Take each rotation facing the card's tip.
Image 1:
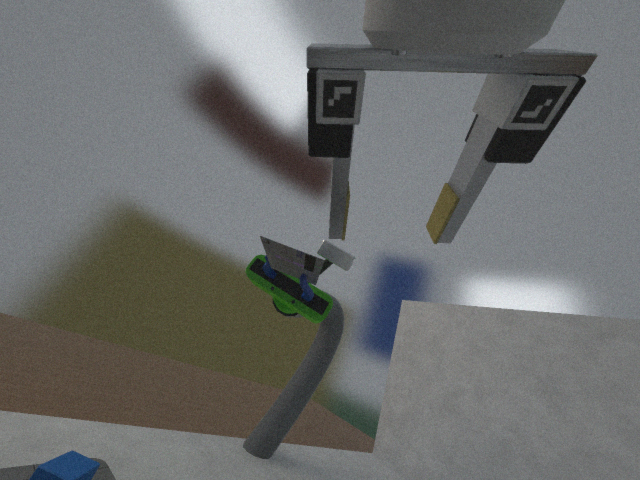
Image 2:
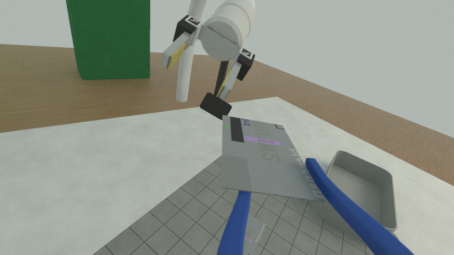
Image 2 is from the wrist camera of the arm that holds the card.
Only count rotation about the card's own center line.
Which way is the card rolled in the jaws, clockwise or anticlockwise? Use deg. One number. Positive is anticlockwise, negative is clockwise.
11
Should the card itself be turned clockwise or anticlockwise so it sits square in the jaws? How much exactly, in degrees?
11 degrees clockwise
